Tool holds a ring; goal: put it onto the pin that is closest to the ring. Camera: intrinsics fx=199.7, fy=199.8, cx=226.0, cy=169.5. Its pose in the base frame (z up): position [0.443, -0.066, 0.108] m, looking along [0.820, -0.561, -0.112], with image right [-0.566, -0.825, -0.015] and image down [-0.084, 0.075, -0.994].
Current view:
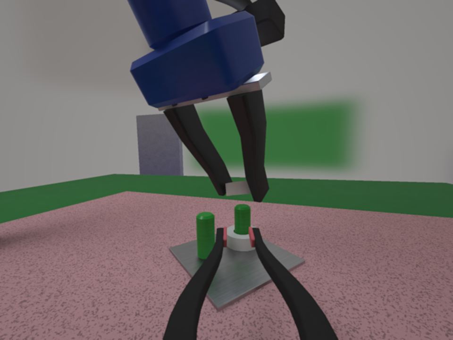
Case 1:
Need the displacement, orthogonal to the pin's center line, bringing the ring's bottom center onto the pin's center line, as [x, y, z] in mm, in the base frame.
[-4.2, 5.1, 0.0]
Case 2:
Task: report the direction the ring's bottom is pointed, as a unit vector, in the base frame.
[-0.24, 0.06, -0.97]
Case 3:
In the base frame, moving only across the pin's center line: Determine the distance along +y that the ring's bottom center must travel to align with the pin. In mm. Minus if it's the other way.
5.1
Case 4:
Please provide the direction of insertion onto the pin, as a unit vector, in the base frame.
[0.00, 0.00, -1.00]
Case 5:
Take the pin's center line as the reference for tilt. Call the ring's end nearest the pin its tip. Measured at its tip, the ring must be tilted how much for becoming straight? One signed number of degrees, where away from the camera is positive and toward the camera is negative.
+13°
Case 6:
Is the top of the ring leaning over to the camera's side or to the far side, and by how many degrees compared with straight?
To the far side, 13 degrees.
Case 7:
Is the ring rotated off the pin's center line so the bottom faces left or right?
right
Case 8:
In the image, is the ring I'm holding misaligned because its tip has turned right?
Yes
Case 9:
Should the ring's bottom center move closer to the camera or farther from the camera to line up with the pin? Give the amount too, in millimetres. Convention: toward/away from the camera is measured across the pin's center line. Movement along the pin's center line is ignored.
Hard to tell from this view: somewhere between 10.0 mm closer and 6.0 mm farther. A closer look or another angle would help.
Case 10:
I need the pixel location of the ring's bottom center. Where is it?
(243, 194)
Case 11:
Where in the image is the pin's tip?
(242, 205)
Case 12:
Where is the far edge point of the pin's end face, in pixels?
(242, 203)
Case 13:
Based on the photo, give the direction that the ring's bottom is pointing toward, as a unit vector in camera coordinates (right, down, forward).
[0.10, 0.99, -0.13]
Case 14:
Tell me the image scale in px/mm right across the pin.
0.9
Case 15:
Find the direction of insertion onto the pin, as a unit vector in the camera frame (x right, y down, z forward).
[0.01, 0.99, 0.11]
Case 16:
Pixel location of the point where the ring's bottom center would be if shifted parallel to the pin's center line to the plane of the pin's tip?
(243, 204)
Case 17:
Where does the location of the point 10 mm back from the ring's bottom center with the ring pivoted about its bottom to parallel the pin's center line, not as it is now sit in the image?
(243, 185)
